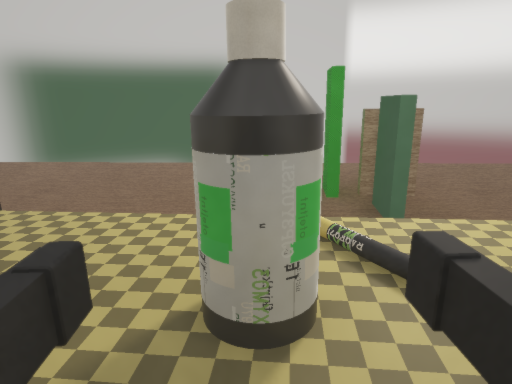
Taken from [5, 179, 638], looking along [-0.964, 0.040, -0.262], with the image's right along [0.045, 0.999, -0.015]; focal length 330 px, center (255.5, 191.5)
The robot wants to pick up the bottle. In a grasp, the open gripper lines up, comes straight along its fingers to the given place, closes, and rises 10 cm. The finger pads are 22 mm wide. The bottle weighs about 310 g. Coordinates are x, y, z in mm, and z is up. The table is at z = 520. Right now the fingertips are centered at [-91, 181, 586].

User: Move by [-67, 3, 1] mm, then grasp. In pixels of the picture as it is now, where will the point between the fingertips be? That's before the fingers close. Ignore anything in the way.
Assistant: [253, 205]

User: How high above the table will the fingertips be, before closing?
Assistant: 67 mm

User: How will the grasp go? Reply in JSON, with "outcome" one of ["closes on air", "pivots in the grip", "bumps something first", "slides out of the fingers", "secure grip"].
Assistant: {"outcome": "secure grip"}

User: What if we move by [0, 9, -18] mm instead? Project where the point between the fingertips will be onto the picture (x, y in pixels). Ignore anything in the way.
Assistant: [277, 318]

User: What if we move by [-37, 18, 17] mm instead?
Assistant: [290, 189]

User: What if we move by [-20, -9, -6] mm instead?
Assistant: [225, 260]

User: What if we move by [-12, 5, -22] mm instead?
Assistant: [263, 306]

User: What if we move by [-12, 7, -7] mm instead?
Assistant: [268, 270]

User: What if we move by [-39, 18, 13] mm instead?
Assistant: [289, 196]
